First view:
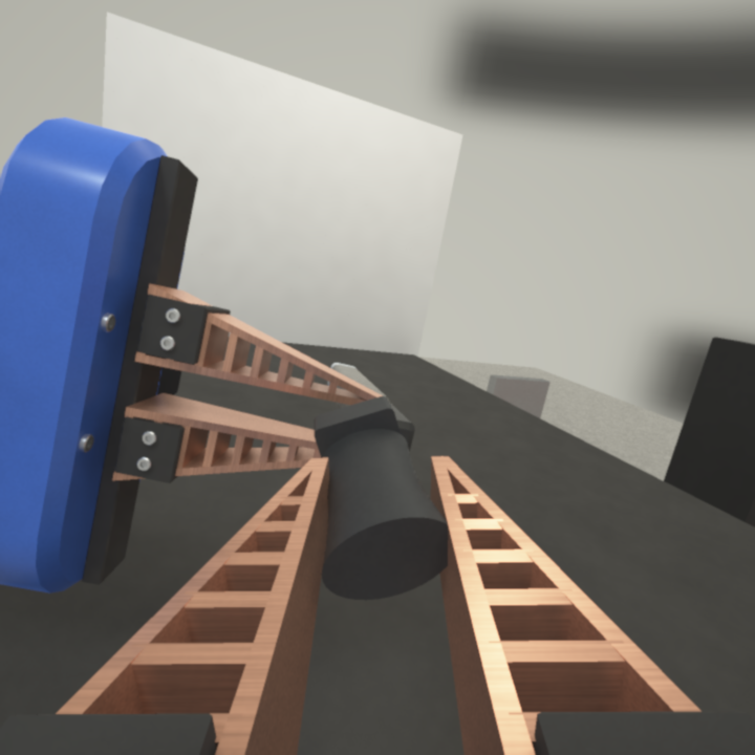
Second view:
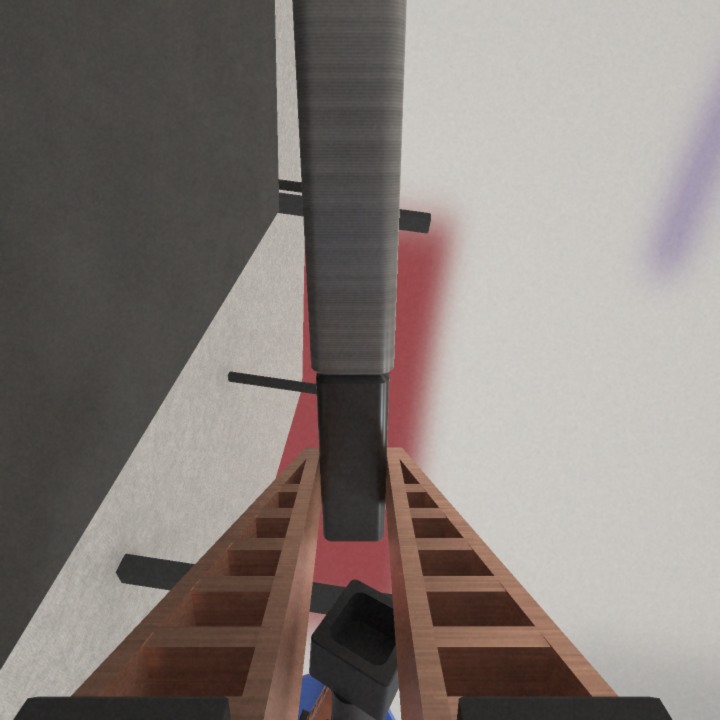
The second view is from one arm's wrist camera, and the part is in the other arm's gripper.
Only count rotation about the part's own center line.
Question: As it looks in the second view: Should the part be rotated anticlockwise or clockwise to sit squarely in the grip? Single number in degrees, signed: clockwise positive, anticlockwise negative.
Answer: -14
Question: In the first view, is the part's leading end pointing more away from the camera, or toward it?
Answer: Away
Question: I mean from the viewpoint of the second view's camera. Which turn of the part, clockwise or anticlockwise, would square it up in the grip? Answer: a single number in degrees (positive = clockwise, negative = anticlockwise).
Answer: -14
